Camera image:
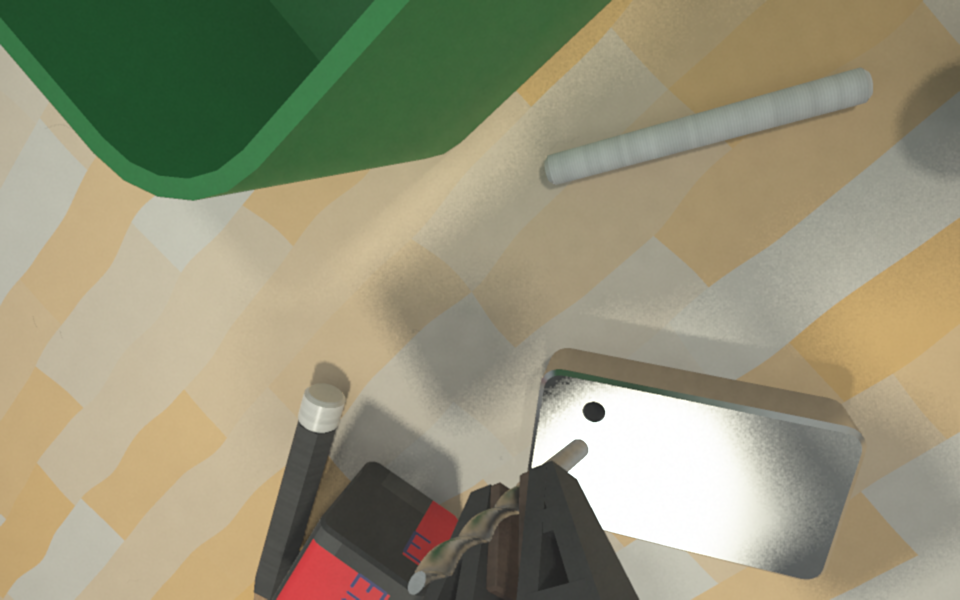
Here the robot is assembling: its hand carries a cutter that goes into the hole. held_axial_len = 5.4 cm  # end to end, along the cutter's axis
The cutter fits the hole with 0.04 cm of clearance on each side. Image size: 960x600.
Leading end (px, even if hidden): [580, 447]
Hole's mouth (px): [594, 412]
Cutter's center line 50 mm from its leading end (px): [434, 568]
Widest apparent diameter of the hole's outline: 23 px
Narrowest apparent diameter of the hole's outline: 20 px
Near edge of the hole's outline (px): [596, 402]
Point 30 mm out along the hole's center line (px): [578, 487]
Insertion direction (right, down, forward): [0.26, -0.27, 0.93]
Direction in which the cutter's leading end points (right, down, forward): [0.50, -0.10, 0.86]
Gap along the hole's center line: 1.58 cm
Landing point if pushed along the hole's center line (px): [587, 412]
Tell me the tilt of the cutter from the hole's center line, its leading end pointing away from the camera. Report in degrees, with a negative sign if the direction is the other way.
+6
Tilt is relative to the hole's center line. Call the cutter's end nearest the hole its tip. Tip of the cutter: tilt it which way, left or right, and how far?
17° to the left
